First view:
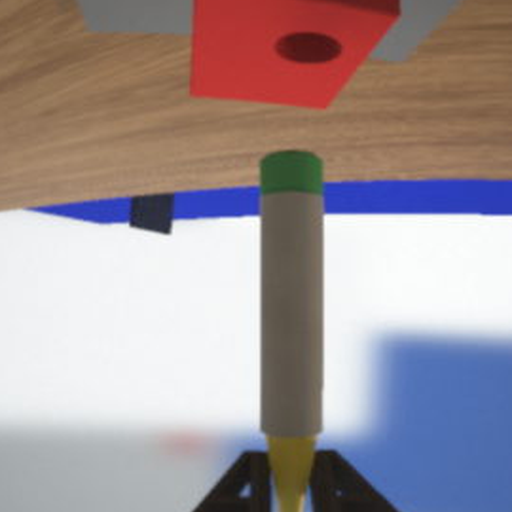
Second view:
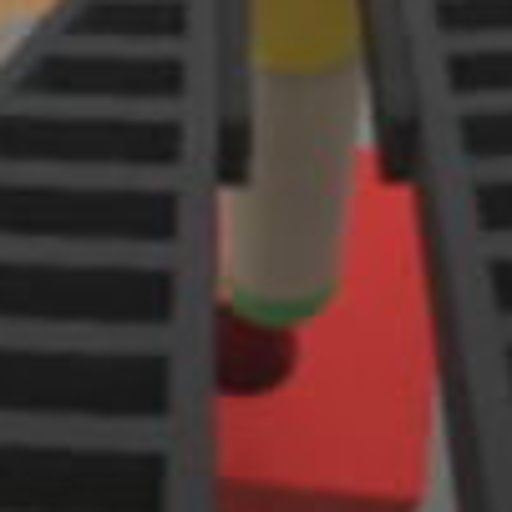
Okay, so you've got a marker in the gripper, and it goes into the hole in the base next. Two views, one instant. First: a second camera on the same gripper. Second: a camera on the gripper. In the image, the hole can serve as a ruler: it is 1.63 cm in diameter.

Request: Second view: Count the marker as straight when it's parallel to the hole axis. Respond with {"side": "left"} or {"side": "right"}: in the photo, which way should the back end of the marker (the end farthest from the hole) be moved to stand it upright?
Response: {"side": "right"}
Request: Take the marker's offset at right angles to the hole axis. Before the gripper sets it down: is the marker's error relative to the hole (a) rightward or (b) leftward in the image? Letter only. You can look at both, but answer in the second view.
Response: a
